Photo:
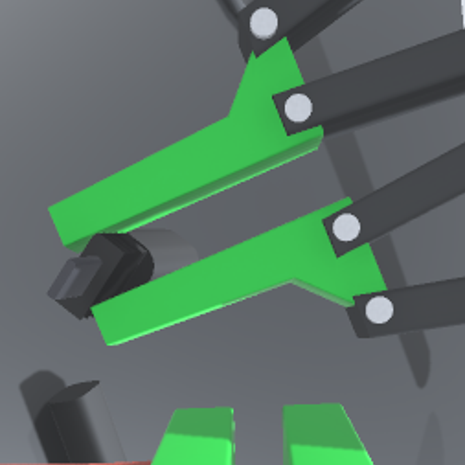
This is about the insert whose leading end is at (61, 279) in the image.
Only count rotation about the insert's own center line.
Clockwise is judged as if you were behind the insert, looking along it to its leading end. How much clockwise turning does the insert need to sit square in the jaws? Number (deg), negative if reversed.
-30
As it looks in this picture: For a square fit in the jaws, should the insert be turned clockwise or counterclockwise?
Clockwise
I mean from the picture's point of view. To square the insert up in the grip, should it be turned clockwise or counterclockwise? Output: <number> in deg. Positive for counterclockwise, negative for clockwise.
-30
